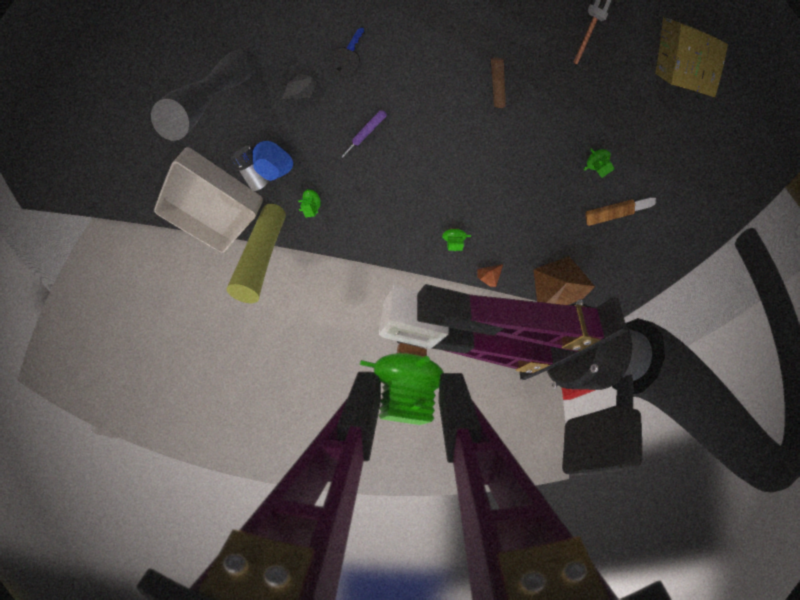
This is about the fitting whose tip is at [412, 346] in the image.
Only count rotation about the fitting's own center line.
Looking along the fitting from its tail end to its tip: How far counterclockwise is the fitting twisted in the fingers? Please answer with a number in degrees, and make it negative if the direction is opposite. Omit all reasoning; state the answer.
-21.0

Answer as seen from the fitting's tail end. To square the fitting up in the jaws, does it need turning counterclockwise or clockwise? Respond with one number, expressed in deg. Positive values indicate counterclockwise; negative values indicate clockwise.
21.0
